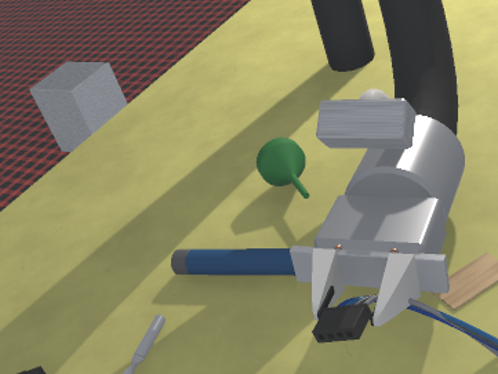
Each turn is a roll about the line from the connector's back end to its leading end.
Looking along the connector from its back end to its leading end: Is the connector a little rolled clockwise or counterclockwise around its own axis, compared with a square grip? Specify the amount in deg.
clockwise, 17 deg
